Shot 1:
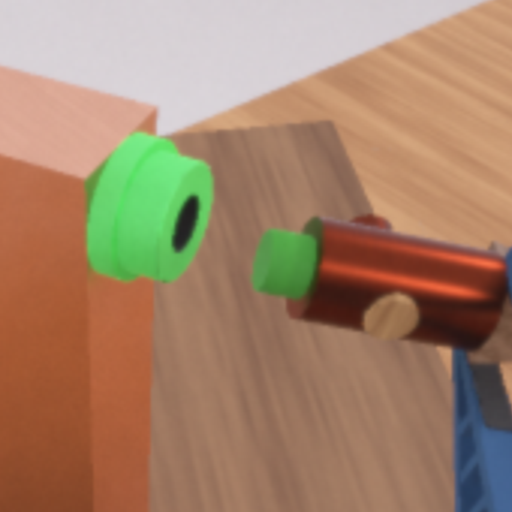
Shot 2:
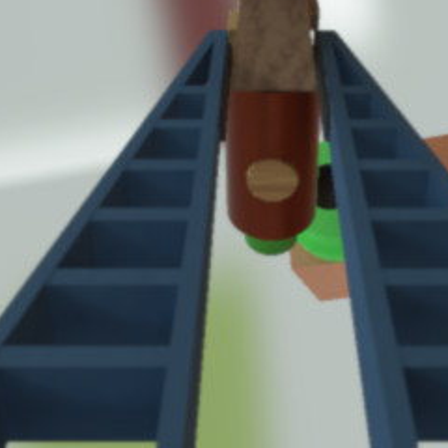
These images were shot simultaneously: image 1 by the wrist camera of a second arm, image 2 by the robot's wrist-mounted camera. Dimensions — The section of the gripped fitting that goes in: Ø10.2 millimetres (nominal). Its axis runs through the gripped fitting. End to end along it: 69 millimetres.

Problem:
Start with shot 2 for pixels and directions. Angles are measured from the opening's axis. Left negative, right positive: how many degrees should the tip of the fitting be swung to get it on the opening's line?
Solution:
13°

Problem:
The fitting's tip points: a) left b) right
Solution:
a

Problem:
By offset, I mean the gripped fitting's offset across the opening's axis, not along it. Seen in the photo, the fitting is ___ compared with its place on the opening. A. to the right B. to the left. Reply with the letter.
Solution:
B

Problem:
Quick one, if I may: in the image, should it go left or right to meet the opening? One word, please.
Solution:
right

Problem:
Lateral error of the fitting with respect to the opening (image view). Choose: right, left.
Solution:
Left

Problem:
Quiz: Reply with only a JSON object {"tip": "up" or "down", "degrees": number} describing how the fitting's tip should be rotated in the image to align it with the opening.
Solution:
{"tip": "up", "degrees": 30}

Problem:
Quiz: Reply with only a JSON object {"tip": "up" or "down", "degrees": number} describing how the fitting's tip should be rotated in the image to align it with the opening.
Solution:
{"tip": "up", "degrees": 30}

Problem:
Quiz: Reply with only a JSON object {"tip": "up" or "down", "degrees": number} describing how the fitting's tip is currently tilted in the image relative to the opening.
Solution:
{"tip": "down", "degrees": 30}

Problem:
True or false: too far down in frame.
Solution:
True
